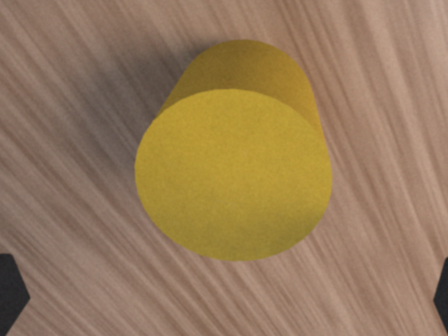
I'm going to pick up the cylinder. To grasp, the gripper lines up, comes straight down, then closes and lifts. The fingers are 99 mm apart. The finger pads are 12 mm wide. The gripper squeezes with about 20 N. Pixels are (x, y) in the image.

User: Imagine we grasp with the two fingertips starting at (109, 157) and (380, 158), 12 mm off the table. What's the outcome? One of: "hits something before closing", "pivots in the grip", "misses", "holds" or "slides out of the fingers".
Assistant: holds
